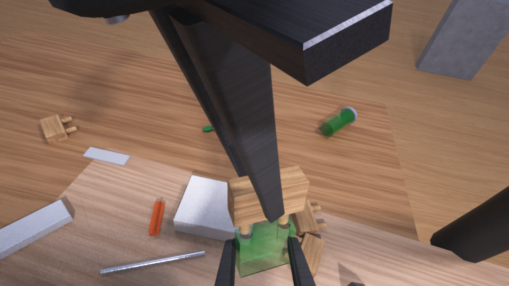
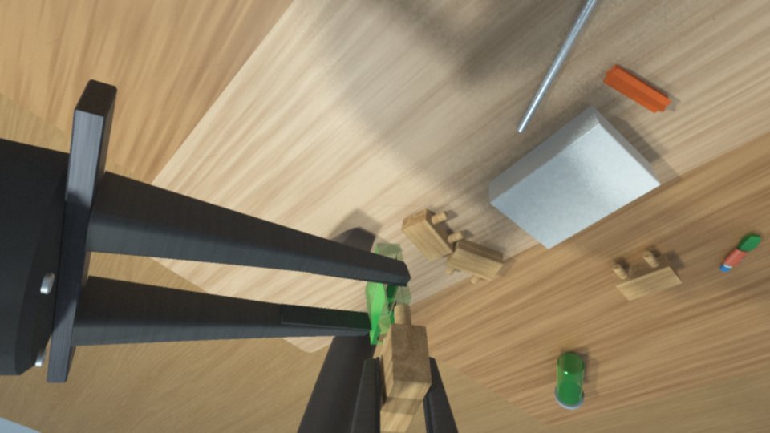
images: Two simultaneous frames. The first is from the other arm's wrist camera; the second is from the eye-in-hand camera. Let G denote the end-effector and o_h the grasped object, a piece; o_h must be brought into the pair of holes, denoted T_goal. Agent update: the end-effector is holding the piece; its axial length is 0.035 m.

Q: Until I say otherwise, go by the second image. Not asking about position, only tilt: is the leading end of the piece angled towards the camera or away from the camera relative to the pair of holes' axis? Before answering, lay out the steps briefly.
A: If it were straight, the piece would be seen about 58° from end-on
It's seen about 56° from end-on
Its back end leans 58 - 56 = 2° towards the camera, so its leading end points away from the camera
Answer: Away
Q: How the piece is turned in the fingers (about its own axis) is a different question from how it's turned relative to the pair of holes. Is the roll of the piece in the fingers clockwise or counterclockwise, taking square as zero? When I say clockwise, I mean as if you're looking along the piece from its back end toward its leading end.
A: Clockwise
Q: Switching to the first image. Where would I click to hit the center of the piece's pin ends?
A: [263, 225]
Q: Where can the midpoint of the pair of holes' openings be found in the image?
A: [265, 229]
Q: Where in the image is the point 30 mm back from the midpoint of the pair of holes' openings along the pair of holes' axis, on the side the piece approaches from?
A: [267, 187]
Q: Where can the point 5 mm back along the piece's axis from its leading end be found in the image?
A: [264, 219]
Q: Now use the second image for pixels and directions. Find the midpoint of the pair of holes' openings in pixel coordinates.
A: [390, 322]
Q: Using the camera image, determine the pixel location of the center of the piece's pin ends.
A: [396, 323]
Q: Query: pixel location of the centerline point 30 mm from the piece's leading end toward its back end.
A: [399, 394]
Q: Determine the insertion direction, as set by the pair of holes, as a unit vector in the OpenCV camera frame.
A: [-0.13, -0.68, 0.72]
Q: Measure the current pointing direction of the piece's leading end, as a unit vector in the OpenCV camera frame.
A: [-0.02, -0.67, 0.74]
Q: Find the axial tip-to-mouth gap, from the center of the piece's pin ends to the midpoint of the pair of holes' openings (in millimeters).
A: 0.5 mm
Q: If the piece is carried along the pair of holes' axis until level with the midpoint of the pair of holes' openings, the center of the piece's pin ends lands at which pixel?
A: [396, 322]
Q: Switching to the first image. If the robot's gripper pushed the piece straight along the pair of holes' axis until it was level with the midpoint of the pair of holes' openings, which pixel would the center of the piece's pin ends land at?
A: [263, 225]
